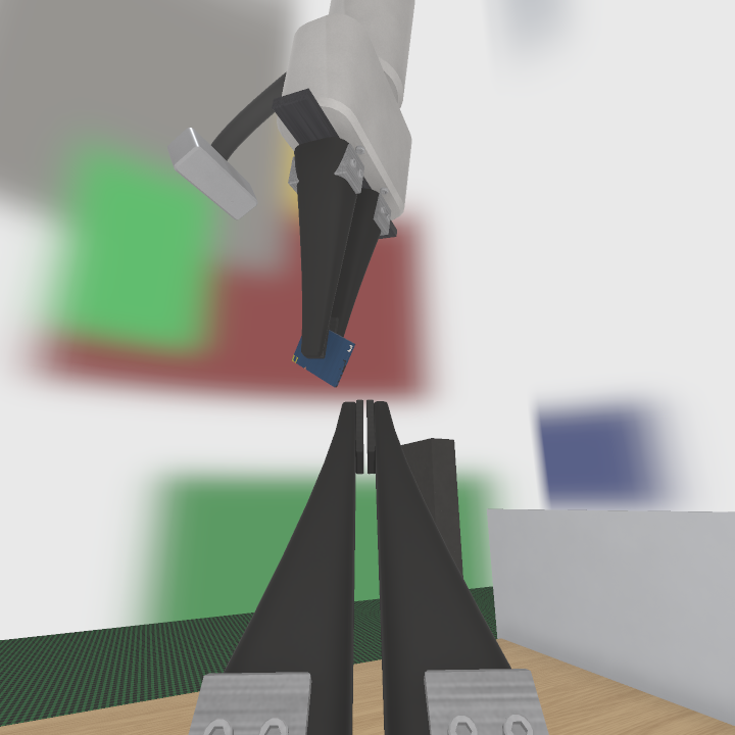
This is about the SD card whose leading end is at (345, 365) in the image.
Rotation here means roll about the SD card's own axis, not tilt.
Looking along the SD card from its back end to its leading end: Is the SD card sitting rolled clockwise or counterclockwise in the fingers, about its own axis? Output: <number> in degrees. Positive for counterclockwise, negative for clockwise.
-14

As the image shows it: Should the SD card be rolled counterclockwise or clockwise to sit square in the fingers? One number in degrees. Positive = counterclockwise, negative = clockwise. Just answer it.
-14

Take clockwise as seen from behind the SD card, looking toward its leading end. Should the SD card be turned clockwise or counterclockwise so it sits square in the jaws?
Counterclockwise
